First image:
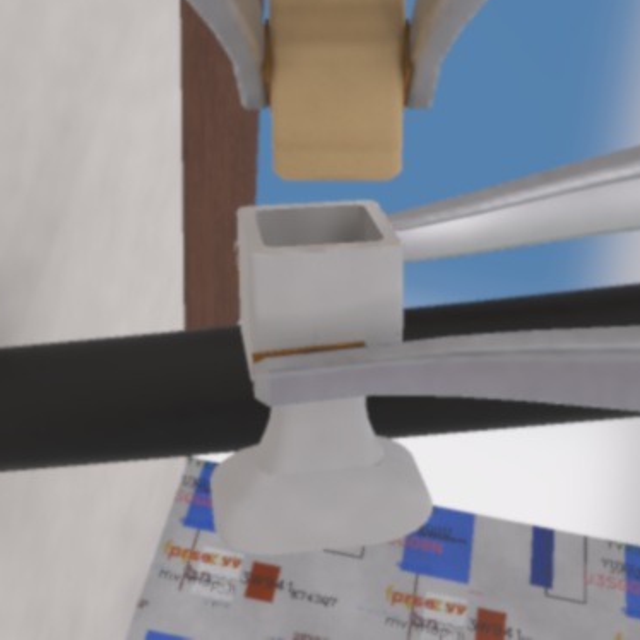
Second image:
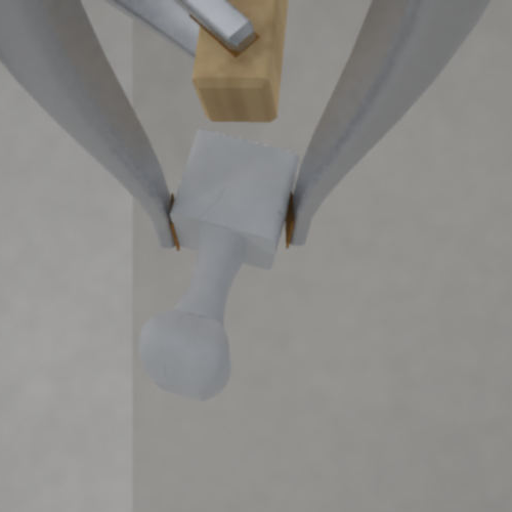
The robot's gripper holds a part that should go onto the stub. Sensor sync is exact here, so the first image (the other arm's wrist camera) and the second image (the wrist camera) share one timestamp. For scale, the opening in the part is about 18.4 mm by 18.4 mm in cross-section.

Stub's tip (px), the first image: (337, 158)
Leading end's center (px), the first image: (316, 224)
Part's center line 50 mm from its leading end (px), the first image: (319, 504)
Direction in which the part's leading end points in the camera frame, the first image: [-0.01, -0.96, -0.28]
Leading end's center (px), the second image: (248, 162)
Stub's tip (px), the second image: (235, 105)
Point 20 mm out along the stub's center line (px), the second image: (226, 182)
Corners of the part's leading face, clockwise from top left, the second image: (197, 126), (300, 153), (292, 194), (203, 171)
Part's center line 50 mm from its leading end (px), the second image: (186, 367)
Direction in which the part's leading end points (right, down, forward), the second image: [0.26, -0.93, 0.26]
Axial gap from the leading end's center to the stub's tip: 13.3 mm
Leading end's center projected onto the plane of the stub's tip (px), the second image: (253, 113)
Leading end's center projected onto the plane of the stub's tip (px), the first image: (315, 147)
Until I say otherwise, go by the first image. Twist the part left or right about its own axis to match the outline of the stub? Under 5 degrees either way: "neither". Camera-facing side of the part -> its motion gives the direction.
Left
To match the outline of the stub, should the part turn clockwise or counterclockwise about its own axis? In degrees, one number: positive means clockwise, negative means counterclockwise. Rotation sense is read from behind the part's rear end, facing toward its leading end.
-9
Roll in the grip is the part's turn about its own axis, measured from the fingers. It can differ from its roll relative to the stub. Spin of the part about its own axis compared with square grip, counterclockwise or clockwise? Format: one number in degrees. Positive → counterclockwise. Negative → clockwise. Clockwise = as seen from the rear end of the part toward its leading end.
0
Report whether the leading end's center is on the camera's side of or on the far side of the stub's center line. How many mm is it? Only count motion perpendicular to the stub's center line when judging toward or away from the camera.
Far side, 3.9 mm
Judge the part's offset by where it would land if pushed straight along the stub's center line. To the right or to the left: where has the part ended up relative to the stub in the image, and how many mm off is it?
To the left, 3.2 mm
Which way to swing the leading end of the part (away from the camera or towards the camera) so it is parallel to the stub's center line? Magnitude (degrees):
Towards, 10 degrees
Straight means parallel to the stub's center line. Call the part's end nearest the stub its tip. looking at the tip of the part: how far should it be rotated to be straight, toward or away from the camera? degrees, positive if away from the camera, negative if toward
-10°
